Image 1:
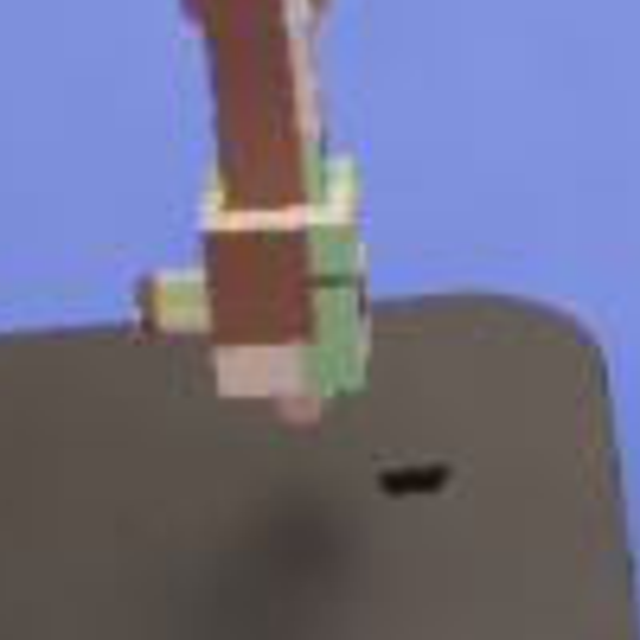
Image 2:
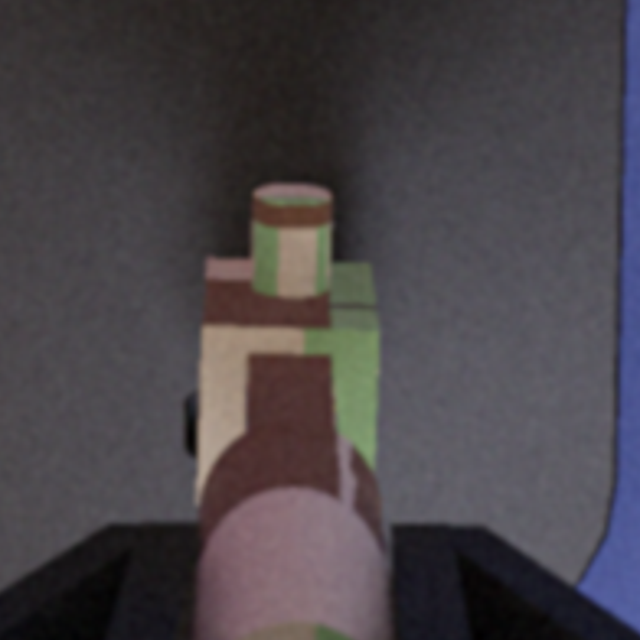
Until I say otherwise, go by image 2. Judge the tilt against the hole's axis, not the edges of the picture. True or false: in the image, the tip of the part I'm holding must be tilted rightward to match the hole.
True
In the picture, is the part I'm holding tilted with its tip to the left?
Yes
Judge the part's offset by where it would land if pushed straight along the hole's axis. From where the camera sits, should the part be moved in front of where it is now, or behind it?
behind
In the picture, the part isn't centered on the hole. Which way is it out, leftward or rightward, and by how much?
Rightward, 3 mm
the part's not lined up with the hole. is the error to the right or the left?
to the right
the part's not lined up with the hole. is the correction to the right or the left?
to the left
